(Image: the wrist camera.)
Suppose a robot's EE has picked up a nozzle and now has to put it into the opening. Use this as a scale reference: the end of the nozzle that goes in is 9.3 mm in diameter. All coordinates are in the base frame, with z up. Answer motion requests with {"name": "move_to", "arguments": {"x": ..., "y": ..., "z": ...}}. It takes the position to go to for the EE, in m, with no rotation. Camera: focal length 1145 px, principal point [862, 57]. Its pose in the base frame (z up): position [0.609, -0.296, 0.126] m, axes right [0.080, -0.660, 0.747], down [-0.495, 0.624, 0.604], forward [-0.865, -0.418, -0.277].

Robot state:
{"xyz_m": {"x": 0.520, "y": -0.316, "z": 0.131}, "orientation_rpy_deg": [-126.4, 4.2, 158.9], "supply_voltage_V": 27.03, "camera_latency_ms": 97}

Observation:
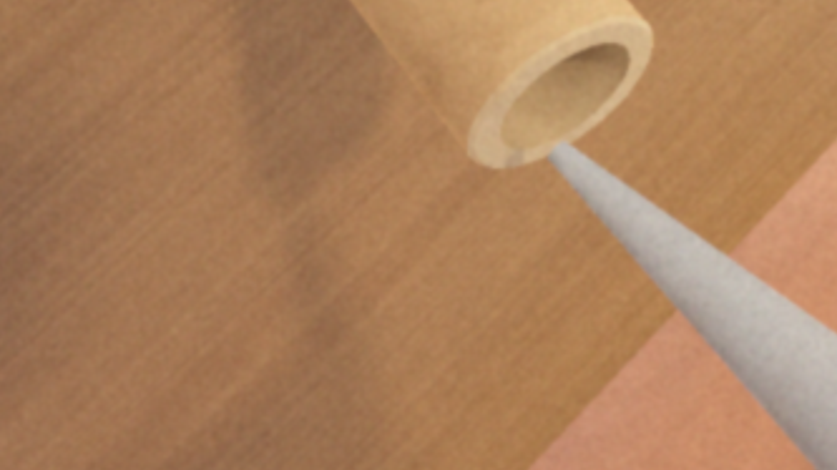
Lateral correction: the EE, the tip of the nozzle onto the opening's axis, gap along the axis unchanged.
{"name": "move_to", "arguments": {"x": 0.518, "y": -0.320, "z": 0.131}}
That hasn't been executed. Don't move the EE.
{"name": "move_to", "arguments": {"x": 0.520, "y": -0.316, "z": 0.131}}
